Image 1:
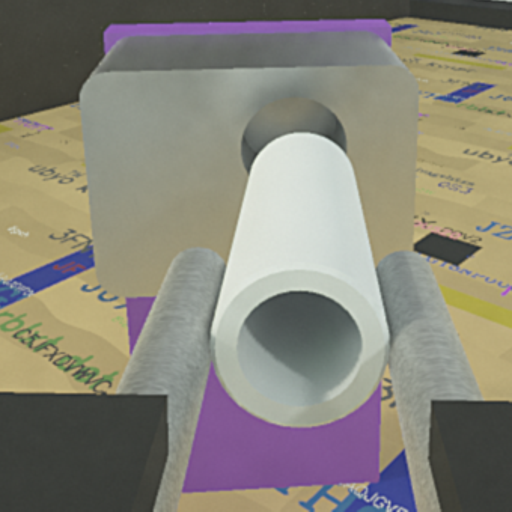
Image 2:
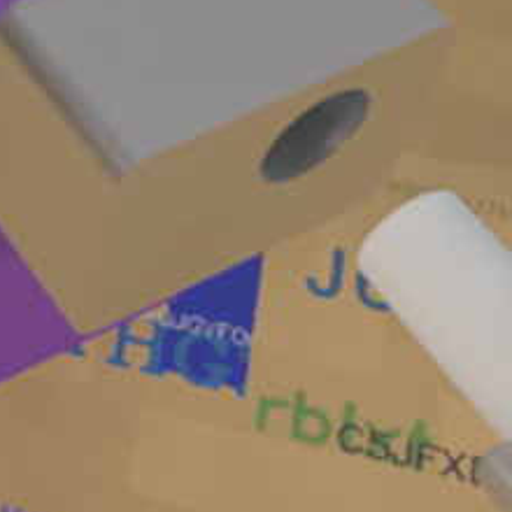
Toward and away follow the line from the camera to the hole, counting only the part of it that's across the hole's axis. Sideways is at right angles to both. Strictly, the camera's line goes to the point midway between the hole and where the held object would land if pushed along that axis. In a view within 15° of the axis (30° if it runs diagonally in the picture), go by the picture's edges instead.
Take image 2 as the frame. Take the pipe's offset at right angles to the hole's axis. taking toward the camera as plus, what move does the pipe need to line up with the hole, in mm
-1.4 mm

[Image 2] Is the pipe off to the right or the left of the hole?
It's off to the right.

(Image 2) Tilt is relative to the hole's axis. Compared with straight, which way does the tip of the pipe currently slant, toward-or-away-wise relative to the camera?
Away from the camera
